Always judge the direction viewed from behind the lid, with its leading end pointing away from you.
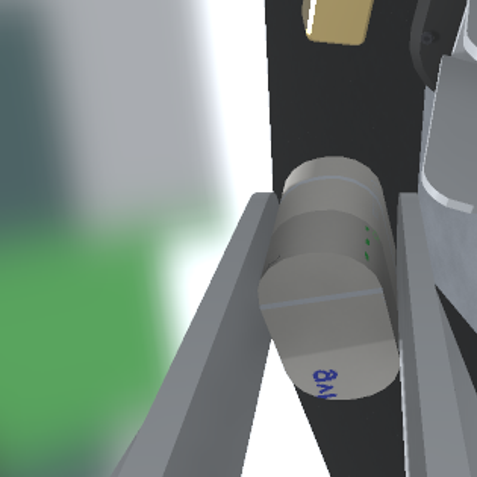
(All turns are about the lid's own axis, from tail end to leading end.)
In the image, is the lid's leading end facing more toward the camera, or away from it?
away
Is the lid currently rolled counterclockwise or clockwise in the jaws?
counterclockwise
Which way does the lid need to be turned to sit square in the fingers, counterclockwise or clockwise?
clockwise
